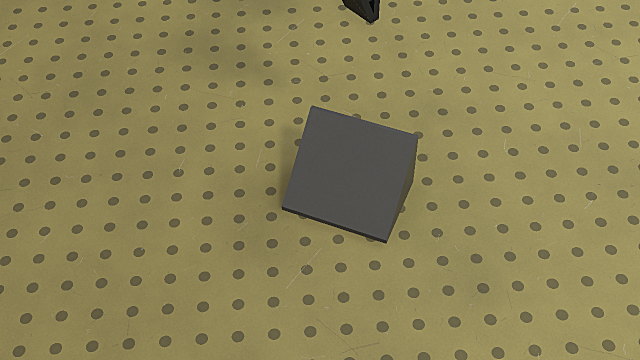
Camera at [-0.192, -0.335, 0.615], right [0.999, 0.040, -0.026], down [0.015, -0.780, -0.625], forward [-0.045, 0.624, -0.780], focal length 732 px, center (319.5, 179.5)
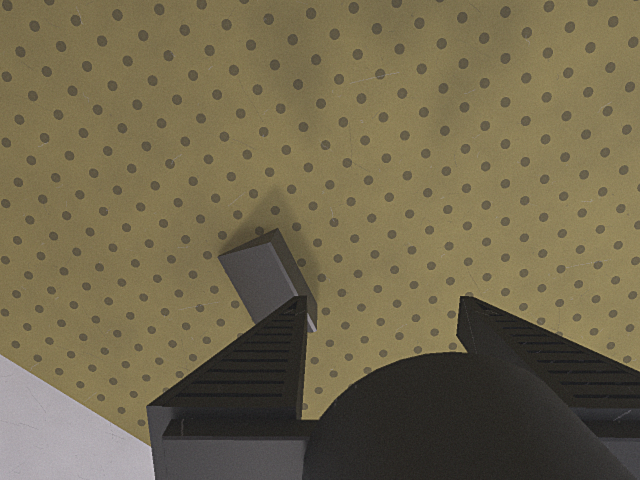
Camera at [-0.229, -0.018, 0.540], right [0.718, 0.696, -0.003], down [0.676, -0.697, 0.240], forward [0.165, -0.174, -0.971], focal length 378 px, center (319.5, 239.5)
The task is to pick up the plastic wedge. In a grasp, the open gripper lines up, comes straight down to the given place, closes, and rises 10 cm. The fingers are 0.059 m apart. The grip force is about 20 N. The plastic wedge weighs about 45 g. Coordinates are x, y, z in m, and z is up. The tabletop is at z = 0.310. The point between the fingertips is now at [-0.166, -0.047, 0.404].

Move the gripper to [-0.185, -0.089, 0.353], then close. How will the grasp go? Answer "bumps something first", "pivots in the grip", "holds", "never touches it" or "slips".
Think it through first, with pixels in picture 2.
Open fingertips: [231, 304] and [342, 304]
Their height above the table: 0.043 m
Way in: clear.
Between the pads: nothing. They close 0.007 m short of it.
Answer: never touches it
